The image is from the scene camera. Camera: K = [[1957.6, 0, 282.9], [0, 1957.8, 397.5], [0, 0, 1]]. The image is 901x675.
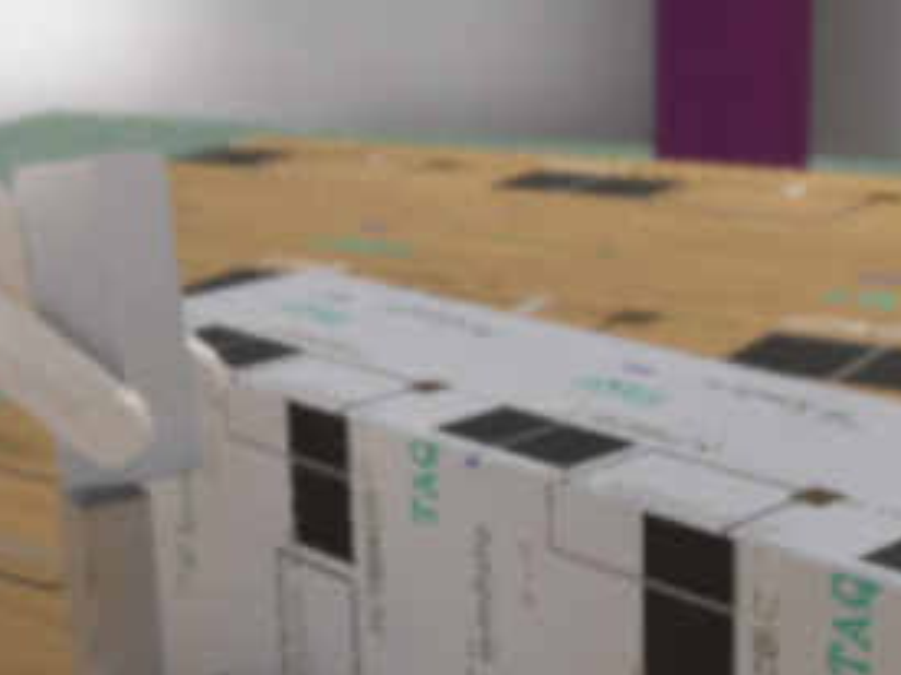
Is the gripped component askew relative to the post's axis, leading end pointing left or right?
Right
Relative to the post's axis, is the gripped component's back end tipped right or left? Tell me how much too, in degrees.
Left, 3.4 deg
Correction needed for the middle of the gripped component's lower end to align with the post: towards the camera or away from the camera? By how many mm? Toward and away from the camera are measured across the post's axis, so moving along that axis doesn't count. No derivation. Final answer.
Away, 1.2 mm
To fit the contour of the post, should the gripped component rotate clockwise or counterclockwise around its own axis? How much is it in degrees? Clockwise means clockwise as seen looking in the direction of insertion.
Counterclockwise, 17.8 deg
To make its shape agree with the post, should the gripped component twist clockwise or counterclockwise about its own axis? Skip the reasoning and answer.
Counterclockwise
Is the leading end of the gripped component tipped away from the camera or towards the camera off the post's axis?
Towards
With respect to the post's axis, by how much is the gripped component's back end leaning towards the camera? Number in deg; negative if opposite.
-10.3
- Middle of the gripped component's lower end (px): (131, 472)
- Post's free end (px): (103, 492)
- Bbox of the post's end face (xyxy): [54, 474, 152, 510]
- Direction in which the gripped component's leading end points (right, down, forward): [0.13, 0.98, 0.12]
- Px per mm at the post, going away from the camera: 2.6
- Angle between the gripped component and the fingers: 47.5 deg
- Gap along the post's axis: 2.7 mm
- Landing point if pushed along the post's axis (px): (132, 492)
